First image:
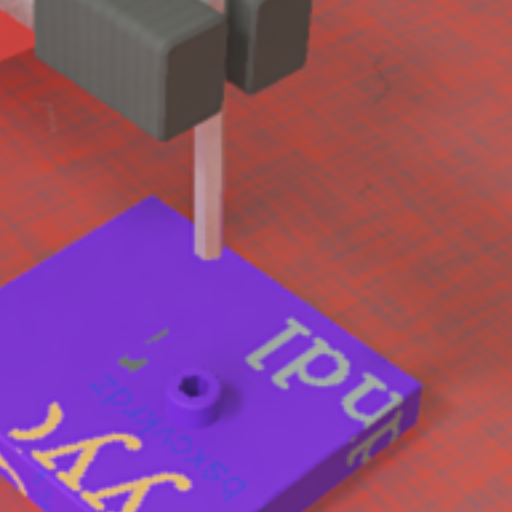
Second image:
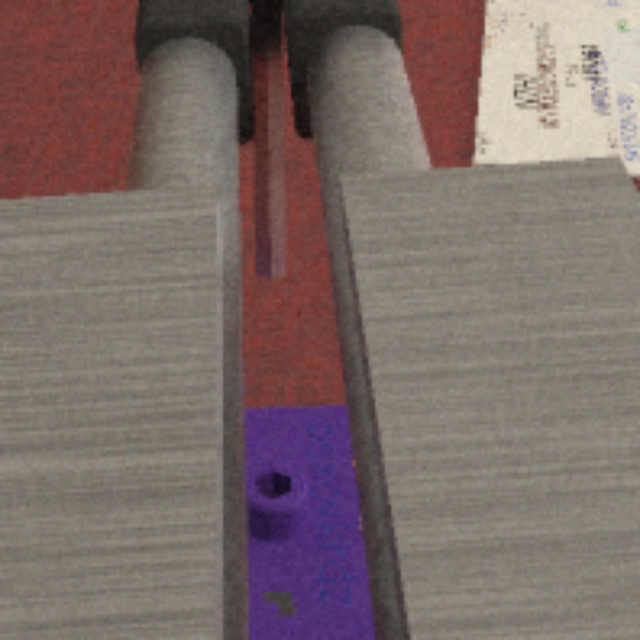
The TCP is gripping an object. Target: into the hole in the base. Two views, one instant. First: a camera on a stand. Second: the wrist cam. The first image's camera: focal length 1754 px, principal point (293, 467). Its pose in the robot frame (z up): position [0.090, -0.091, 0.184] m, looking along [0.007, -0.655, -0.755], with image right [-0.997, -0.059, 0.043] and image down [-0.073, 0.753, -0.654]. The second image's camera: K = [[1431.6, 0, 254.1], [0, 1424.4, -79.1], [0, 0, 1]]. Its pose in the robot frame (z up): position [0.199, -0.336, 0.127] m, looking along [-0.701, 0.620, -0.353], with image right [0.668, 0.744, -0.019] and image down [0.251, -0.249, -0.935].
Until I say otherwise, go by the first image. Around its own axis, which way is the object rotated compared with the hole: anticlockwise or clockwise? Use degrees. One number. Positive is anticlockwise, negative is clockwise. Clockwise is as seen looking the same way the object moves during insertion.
0
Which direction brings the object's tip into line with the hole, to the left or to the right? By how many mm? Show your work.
Tip at (209, 251), hole at (194, 386)
Gap along the axis ≈ 26.0 mm
Pushed straight in, it lands at (207, 397)
Its miss has a component of 13.5 px to the right
Scale that way ≈ 7.49 px/mm
Offset = 13.5 / 7.49 = 1.8 mm
So: 1.8 mm left
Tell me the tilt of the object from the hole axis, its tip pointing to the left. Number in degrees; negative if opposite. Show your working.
Tip at (209, 251)
30 mm back along its center line: (210, 45)
If it were straight, that would be at (210, 45)
The difference has a component of 0.0 px to the left
At about 9.16 px/mm, that's 0.0 / 9.16 = 0.0 mm
Its back end leans asin(0.0 / 30) = 0° that way
So: 0
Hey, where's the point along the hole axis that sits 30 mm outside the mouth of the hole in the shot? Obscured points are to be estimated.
(194, 214)
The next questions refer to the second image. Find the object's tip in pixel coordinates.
(270, 270)
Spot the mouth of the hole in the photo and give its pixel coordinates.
(273, 484)
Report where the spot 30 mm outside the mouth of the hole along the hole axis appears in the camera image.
(269, 253)
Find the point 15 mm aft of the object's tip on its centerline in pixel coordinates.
(268, 146)
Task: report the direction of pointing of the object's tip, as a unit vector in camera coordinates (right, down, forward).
[0.02, 0.94, 0.35]
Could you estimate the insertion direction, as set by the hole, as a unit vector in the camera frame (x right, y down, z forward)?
[0.02, 0.94, 0.35]
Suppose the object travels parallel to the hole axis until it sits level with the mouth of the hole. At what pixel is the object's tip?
(274, 466)
